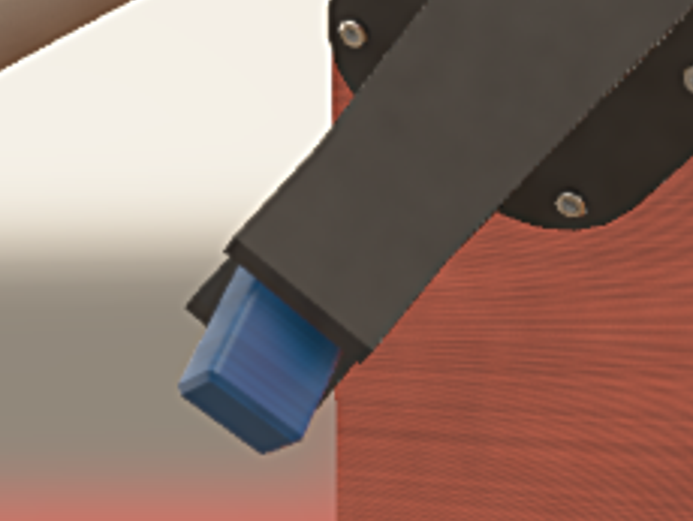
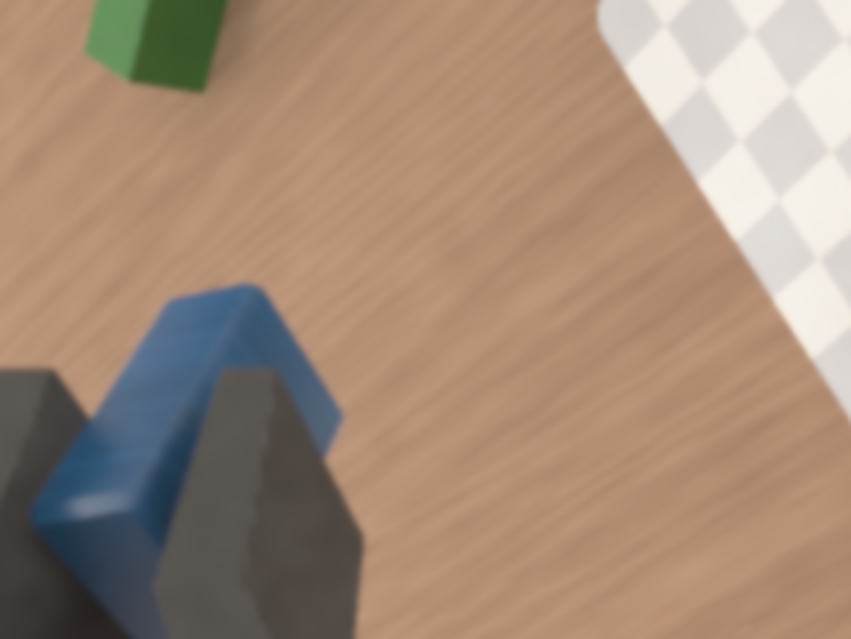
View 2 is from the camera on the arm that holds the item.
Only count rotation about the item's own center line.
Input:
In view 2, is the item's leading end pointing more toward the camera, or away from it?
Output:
Away
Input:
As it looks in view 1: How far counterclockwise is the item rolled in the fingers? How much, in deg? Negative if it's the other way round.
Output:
-14
